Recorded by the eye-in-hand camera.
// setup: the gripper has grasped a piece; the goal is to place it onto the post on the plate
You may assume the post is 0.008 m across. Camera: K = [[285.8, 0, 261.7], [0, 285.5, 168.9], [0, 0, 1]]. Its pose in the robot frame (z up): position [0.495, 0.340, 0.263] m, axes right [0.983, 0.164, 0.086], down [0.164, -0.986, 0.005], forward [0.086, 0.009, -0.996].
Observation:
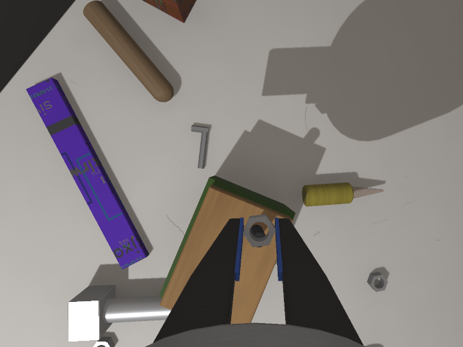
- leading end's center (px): (259, 228)
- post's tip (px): (259, 239)
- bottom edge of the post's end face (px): (259, 247)
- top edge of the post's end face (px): (259, 232)
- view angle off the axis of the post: 14.8 deg
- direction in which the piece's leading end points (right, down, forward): [0.00, 0.01, 1.00]
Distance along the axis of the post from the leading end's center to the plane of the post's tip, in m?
Hard to tell from nearly end-on: probably 0.0000 to 0.0160 m. A side view would help.
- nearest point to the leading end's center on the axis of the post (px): (261, 247)
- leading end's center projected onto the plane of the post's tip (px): (257, 223)
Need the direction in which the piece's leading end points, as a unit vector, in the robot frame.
[0.09, 0.00, -1.00]
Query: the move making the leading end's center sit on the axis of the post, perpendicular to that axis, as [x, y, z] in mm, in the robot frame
[2.2, -8.3, 0.0]
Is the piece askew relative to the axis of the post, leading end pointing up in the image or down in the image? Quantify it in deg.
1.0 deg down
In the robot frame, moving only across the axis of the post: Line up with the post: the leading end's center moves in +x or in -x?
+x
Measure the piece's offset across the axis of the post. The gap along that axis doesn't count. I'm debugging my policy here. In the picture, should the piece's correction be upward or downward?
Downward
